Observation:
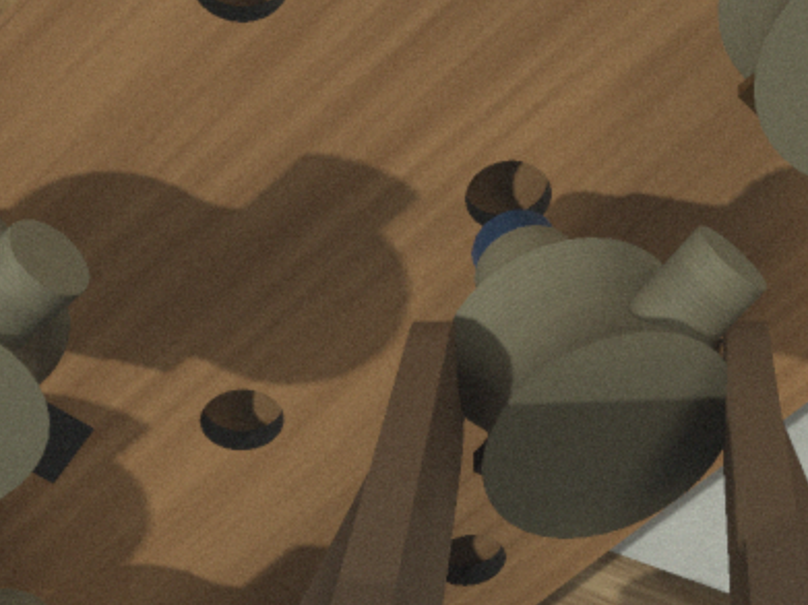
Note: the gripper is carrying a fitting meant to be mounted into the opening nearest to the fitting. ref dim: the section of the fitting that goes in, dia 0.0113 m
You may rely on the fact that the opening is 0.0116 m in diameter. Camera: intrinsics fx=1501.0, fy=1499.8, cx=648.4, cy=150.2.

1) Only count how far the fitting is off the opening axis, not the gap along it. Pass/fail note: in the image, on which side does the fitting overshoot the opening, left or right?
Left
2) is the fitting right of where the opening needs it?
no
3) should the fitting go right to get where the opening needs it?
yes
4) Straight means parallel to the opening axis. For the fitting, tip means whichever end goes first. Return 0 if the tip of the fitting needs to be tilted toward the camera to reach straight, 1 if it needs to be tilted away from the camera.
1
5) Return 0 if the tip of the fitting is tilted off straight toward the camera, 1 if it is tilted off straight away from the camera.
0
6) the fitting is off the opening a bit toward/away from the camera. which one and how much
away, 2.6 mm
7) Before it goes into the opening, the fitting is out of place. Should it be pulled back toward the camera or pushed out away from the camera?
Pulled back
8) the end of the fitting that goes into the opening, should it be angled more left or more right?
right
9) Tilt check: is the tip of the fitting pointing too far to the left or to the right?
left
